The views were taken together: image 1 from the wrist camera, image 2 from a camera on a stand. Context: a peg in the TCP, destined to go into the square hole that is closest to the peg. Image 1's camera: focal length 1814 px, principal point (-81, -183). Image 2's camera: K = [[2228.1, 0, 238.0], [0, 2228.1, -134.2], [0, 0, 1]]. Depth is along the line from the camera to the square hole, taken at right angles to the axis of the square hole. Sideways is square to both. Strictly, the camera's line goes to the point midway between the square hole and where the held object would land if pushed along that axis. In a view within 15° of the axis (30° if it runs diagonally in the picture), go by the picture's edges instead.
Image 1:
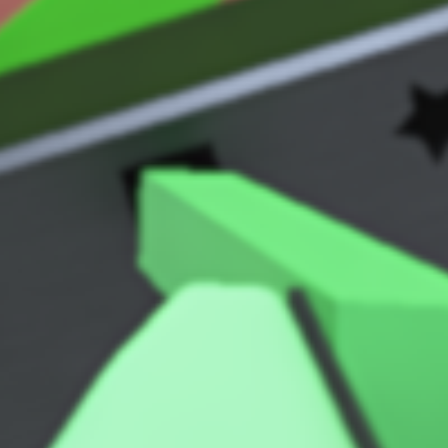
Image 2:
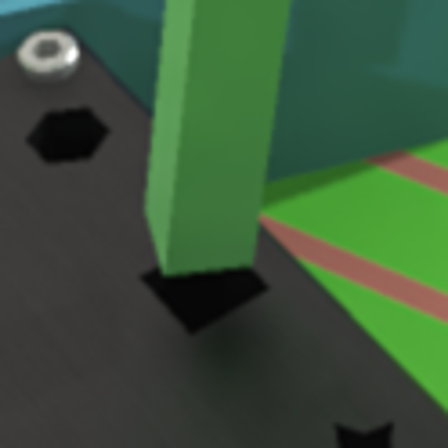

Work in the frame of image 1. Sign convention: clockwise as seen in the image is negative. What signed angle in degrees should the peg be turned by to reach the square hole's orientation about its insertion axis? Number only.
21

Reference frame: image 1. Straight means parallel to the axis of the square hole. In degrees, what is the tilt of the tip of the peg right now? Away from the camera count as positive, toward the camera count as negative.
+9°

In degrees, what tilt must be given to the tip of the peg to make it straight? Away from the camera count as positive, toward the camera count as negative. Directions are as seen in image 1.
-9°

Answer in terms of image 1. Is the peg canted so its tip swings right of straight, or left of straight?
Left
